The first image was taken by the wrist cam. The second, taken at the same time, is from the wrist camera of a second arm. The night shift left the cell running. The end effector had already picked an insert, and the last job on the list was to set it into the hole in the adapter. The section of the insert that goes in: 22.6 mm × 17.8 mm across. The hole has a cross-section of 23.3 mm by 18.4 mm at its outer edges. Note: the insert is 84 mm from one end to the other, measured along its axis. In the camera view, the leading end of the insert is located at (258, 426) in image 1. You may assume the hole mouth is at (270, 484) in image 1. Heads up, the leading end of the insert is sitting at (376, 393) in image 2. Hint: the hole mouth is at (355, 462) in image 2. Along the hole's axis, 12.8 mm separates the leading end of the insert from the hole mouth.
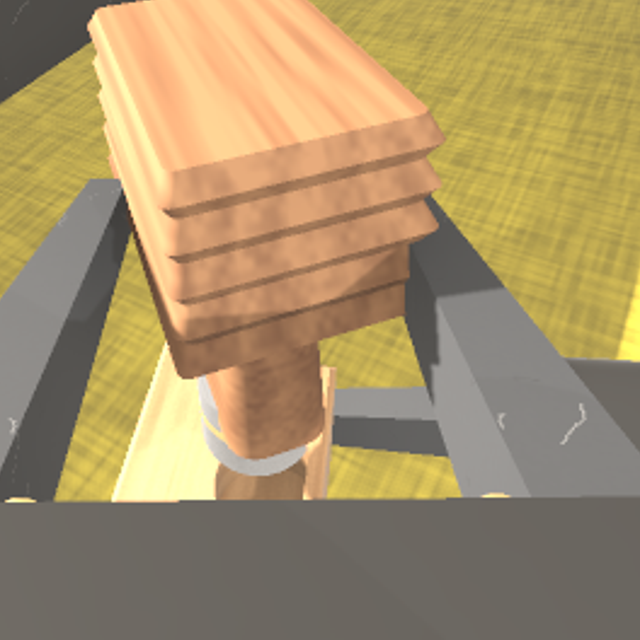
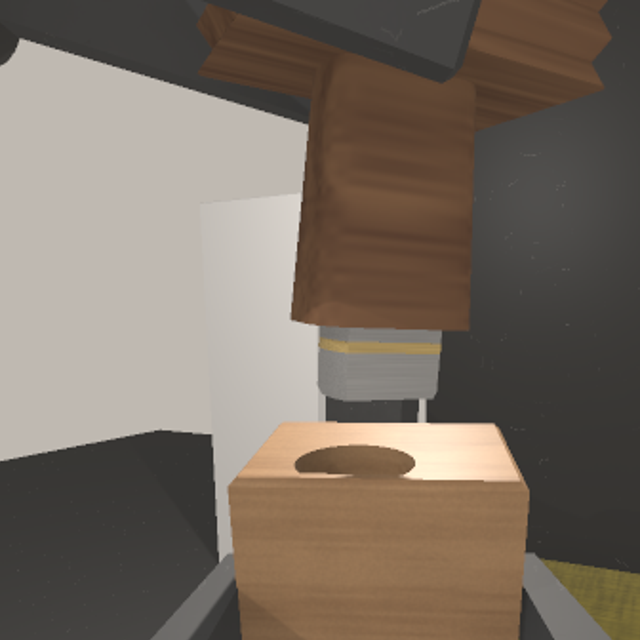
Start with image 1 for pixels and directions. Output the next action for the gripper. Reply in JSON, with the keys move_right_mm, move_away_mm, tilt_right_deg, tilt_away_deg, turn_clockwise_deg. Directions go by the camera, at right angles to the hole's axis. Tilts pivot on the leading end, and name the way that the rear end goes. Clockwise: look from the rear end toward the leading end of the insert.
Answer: {"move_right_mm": 2.4, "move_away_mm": -4.6, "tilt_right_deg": 2, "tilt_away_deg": -4, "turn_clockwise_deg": 30}
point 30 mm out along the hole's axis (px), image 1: (270, 392)
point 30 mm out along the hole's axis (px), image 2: (352, 301)
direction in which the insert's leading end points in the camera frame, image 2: [-0.06, 0.96, 0.27]
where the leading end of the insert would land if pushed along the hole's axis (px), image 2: (377, 457)
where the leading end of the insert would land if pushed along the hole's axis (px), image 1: (259, 463)
